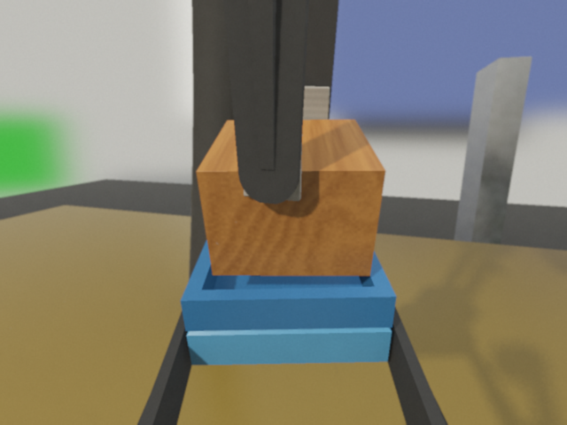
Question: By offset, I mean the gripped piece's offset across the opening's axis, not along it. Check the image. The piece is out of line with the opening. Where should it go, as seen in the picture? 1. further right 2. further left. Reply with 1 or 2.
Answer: 2

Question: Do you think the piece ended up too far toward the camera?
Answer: No

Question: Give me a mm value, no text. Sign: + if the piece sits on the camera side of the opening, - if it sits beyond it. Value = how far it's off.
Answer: -2

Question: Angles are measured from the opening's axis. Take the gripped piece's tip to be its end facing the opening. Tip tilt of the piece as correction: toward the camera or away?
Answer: As correction, the tip should be tilted 7° toward the camera.

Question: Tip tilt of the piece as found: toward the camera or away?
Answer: As found, the tip is tilted 7° away from the camera.

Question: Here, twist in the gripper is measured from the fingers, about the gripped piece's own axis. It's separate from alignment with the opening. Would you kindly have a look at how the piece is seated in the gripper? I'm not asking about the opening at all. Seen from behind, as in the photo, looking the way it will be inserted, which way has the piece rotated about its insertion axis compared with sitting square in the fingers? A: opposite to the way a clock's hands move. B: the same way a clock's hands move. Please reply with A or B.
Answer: A

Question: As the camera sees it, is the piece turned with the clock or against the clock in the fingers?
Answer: against

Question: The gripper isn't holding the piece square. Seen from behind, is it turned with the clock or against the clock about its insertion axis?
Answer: It's turned against the clock.
